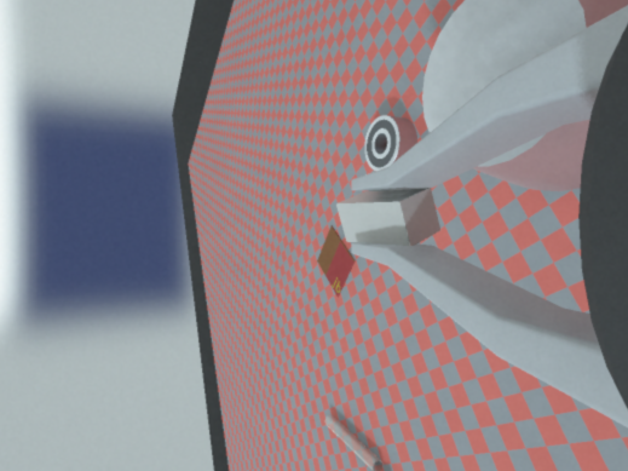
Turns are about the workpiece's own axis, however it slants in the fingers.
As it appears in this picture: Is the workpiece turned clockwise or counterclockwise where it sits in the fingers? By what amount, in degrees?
Counterclockwise, 20 degrees
